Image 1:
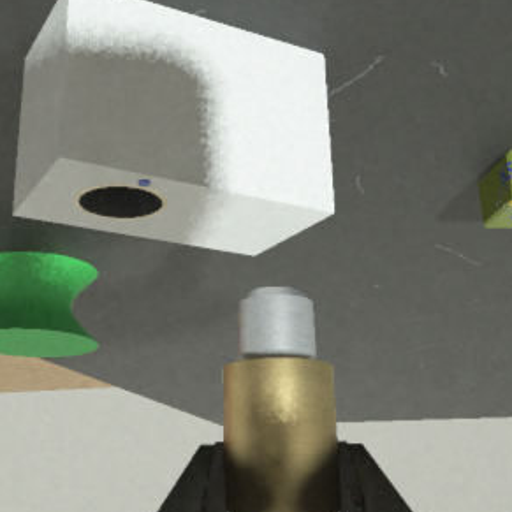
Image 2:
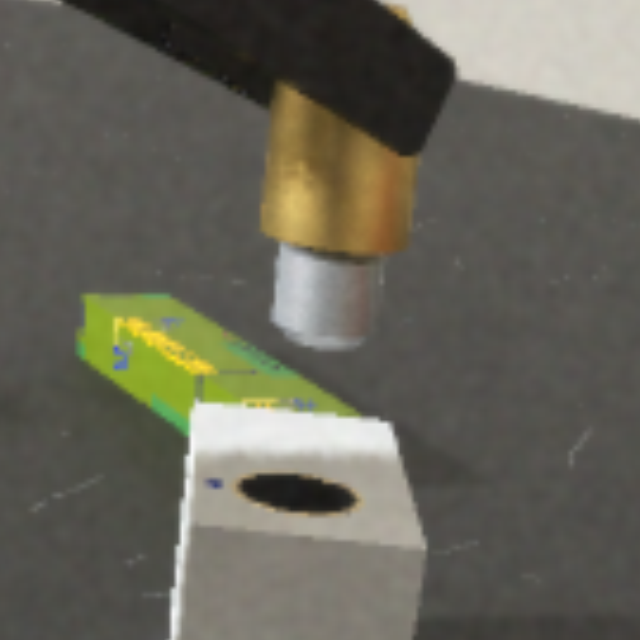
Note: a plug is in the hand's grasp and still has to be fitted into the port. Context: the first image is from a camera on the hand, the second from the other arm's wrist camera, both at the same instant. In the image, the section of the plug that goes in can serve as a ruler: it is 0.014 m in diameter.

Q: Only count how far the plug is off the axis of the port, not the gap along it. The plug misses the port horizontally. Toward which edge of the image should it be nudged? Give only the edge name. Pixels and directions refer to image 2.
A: left

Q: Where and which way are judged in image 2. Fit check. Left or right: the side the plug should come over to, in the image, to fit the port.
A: Left

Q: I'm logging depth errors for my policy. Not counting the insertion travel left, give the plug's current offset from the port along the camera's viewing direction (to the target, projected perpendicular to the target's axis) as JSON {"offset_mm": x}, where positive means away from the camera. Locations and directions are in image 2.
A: {"offset_mm": 33.1}

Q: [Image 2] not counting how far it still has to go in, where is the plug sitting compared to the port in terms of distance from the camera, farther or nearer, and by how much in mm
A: farther, 33.1 mm

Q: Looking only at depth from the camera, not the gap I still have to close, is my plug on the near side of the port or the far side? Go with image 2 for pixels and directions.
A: It's on the far side.
